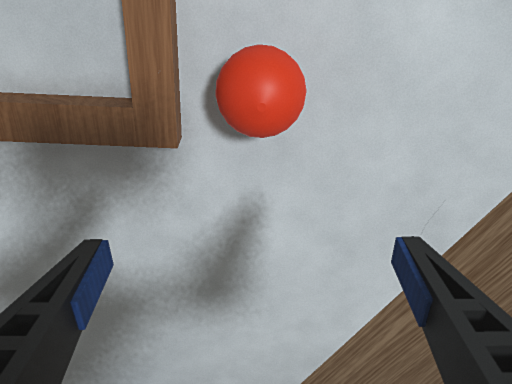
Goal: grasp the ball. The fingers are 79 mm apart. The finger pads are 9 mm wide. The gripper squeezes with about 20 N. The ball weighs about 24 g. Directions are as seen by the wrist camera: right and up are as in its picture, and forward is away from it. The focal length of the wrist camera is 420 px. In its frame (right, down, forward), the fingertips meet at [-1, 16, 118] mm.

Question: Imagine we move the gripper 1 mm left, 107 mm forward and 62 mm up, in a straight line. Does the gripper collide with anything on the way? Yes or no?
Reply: Yes

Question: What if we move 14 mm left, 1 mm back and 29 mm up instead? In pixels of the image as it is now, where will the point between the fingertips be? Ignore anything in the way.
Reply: [201, 146]

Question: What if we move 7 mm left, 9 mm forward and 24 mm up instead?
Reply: [229, 166]
